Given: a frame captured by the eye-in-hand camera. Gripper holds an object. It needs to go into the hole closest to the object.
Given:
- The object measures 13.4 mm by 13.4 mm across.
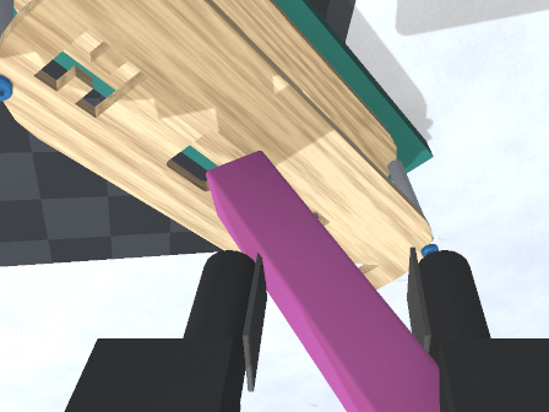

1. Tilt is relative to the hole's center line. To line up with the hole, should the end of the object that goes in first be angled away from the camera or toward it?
toward
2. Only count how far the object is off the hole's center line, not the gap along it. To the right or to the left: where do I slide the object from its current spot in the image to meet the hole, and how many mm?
To the left, 5 mm
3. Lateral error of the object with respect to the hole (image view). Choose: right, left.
Right
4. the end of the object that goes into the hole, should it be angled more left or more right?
right
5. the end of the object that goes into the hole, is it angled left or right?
left
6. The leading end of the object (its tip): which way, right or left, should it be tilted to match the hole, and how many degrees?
Right, 15°
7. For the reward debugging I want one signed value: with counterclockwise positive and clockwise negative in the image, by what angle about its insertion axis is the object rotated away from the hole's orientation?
-32°
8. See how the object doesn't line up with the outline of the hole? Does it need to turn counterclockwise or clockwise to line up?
counterclockwise
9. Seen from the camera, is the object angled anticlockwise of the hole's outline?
No
